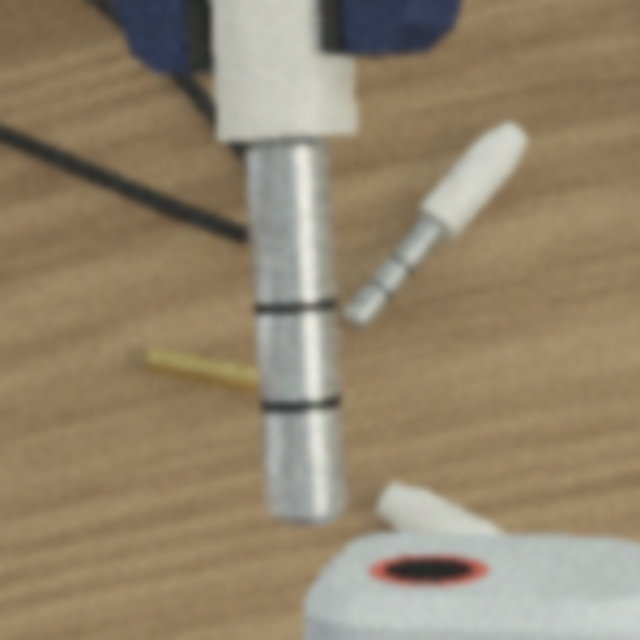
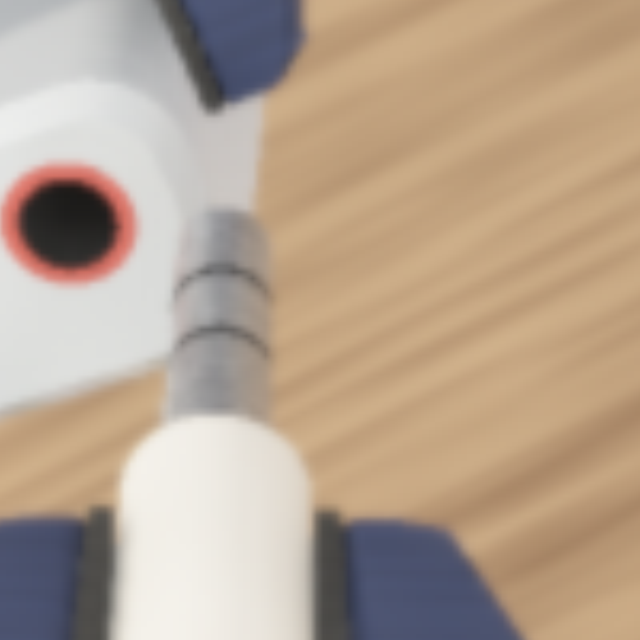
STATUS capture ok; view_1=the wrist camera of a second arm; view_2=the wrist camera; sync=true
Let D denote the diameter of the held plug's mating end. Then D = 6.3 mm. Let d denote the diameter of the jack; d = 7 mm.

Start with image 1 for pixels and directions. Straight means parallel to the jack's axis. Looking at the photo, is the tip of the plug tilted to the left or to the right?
To the right.
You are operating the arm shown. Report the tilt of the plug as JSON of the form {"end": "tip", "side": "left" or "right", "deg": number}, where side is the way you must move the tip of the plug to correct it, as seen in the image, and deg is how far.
{"end": "tip", "side": "left", "deg": 2.3}
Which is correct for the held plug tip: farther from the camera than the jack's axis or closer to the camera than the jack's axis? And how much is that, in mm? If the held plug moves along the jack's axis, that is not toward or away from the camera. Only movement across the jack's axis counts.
farther, 5.0 mm
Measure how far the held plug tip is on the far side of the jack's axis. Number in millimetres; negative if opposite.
5.0
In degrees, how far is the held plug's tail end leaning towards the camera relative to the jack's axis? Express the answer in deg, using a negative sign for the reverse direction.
-1.5
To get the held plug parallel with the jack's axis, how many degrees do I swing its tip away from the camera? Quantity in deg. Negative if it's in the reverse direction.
1.5
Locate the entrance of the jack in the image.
[429, 570]
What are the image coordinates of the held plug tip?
[307, 519]
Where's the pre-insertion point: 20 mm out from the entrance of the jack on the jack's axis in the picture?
[429, 309]
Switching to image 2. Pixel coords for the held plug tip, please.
[223, 243]
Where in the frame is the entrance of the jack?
[68, 224]
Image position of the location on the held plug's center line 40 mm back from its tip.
[212, 602]
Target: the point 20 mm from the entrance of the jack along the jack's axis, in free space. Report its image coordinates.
[29, 375]
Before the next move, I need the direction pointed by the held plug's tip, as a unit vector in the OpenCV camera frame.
[0.03, -0.60, 0.80]
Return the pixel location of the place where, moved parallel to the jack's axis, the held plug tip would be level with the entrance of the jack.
[226, 223]
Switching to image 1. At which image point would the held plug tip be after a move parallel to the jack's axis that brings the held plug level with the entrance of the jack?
[308, 555]
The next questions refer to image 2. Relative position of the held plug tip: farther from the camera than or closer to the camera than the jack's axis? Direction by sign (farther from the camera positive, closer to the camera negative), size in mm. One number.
-2.3
